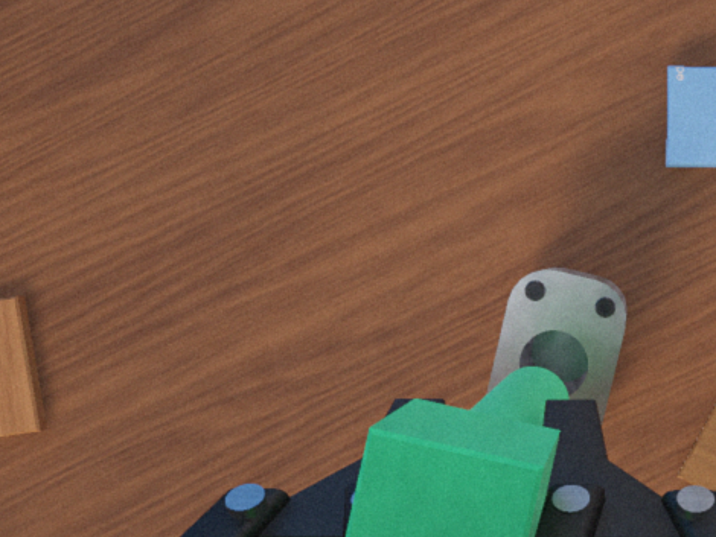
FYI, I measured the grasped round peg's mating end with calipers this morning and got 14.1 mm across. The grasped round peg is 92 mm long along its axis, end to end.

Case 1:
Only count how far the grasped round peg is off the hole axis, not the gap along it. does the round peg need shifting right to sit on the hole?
yes
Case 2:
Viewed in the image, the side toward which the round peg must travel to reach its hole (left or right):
Right
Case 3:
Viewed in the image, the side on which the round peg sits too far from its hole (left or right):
Left
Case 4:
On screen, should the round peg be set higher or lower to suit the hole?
higher
